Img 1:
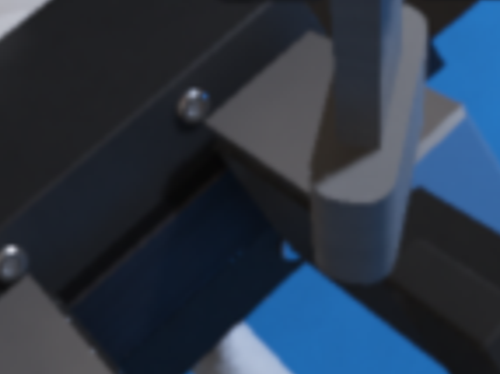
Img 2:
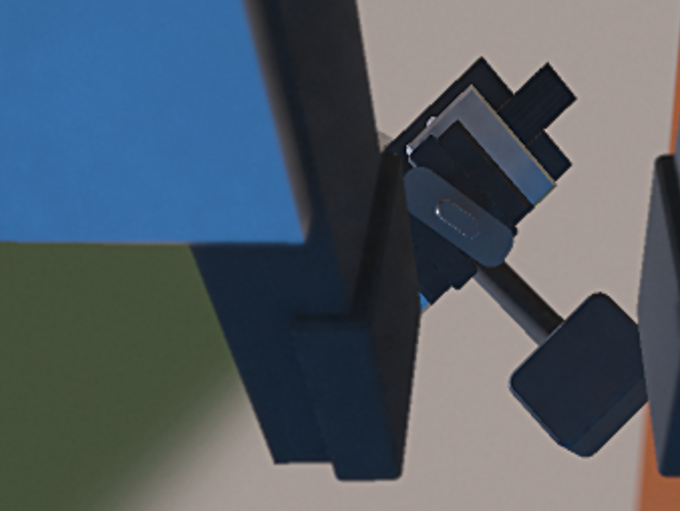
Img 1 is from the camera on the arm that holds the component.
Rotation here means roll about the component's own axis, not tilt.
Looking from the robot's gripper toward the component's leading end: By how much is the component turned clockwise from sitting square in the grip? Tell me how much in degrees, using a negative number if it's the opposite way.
11

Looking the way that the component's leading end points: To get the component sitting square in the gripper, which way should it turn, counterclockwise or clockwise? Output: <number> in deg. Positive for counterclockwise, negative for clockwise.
11

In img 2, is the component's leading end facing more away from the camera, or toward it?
Toward
